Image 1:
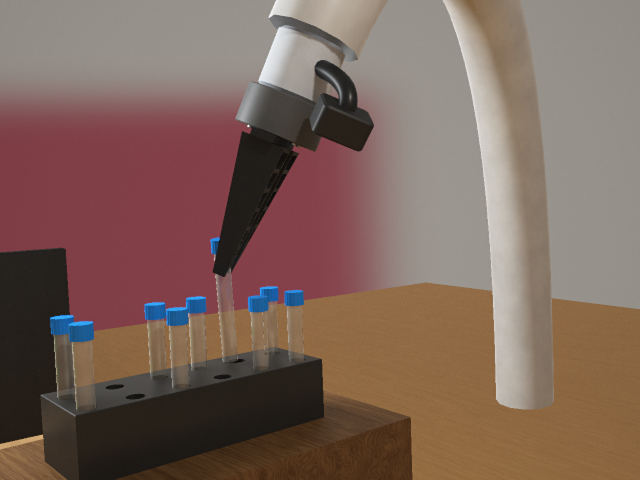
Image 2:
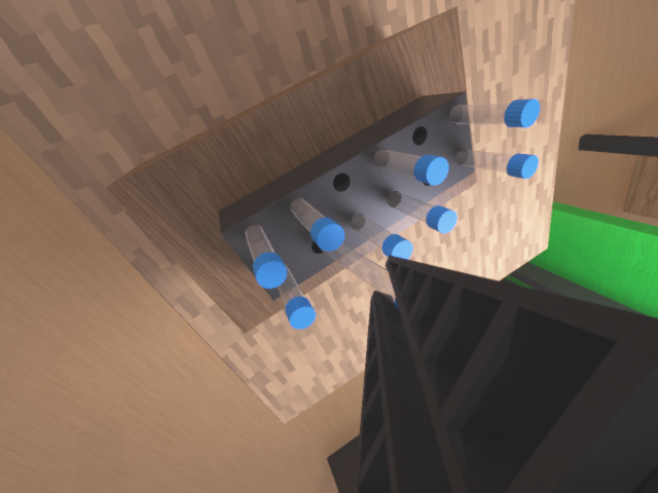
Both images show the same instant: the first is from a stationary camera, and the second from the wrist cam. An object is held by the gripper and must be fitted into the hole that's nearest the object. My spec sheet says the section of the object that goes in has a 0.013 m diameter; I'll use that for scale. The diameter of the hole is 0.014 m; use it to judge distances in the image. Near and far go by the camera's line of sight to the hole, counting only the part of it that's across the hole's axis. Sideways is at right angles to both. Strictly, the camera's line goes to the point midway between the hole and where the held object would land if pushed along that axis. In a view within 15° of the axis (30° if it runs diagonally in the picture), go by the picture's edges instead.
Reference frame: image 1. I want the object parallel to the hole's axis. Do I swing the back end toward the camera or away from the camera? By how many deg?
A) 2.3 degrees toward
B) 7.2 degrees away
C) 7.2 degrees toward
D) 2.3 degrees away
B

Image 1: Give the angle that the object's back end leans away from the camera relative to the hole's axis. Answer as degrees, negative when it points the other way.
-7.2

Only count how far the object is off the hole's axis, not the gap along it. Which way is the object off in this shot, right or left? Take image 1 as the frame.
It's off to the left.

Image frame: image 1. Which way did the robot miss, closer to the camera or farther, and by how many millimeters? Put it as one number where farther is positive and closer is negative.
-1.4 mm

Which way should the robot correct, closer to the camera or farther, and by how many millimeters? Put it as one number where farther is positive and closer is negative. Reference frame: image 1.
+1.4 mm
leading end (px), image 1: [230, 360]
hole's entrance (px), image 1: [236, 360]
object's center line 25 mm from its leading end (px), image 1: [228, 332]
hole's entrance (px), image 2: [320, 245]
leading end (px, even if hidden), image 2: [326, 244]
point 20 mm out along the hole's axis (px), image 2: [329, 256]
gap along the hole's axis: 0.9 mm
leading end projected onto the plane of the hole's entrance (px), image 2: [326, 243]
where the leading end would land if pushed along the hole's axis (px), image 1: [230, 361]

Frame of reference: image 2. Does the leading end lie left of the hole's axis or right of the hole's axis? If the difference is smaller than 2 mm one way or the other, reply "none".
right

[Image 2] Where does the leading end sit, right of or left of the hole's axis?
right
